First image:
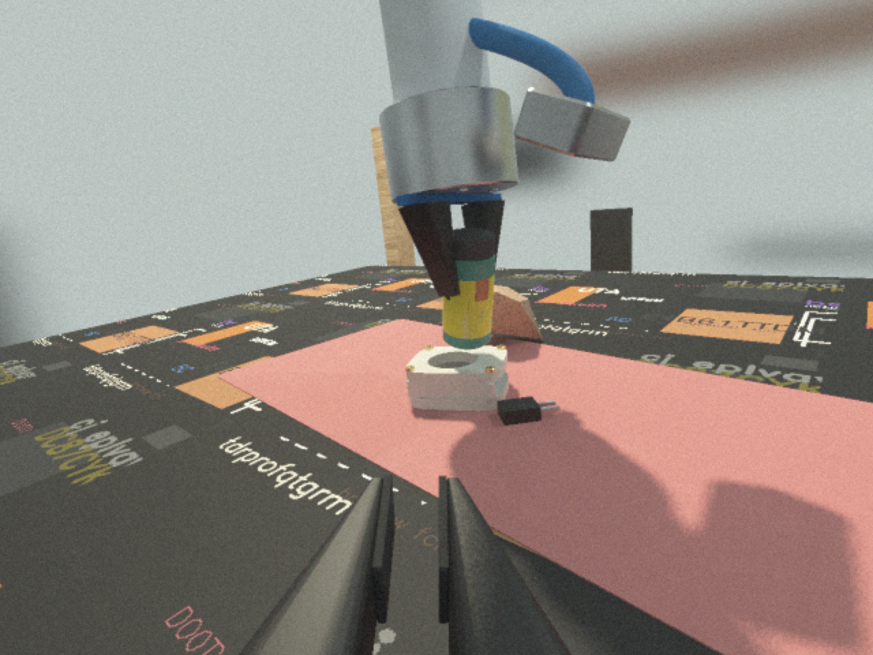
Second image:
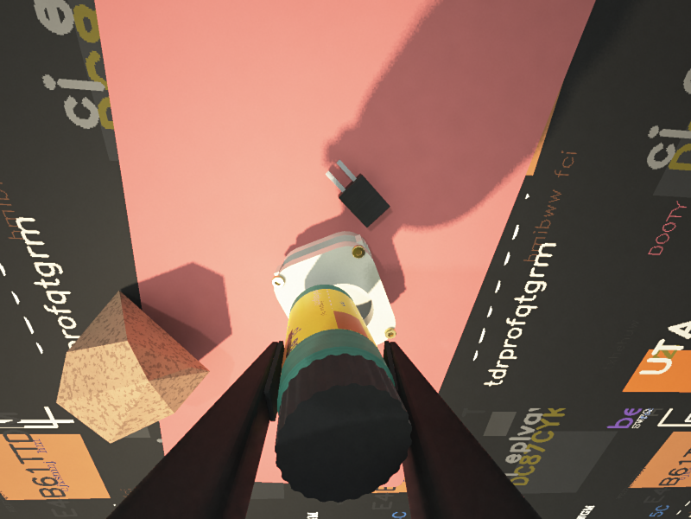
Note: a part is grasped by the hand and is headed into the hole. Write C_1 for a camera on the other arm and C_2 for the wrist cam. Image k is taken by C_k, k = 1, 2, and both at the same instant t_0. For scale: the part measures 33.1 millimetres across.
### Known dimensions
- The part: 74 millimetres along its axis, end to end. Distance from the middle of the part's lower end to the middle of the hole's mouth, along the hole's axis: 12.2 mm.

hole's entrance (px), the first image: [452, 359]
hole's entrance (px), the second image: [342, 311]
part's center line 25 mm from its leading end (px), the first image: [467, 306]
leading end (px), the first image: [466, 339]

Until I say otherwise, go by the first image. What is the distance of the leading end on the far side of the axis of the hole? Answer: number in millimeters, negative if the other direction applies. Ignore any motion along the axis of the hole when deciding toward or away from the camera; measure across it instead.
4.6

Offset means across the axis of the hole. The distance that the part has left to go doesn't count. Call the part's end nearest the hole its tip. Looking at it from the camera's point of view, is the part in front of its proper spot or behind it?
behind
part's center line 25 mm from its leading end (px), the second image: [327, 339]

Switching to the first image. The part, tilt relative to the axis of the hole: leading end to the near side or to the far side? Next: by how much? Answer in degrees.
12 degrees to the far side

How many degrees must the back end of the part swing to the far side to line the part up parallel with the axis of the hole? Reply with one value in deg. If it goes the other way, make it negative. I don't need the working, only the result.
12

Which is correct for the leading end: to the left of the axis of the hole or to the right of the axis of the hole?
right
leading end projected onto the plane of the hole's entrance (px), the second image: [323, 302]

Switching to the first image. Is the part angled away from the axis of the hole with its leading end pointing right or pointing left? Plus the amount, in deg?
6 degrees left

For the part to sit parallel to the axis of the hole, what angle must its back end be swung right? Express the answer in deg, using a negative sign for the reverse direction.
-6
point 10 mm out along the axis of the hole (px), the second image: [343, 322]
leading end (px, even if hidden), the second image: [323, 315]
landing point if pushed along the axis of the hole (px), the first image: [467, 356]

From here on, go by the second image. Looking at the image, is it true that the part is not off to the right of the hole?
Yes

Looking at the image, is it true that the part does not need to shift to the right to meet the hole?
No

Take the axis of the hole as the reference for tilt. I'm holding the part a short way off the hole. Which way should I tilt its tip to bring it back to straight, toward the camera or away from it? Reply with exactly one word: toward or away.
toward

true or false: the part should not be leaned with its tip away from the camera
true
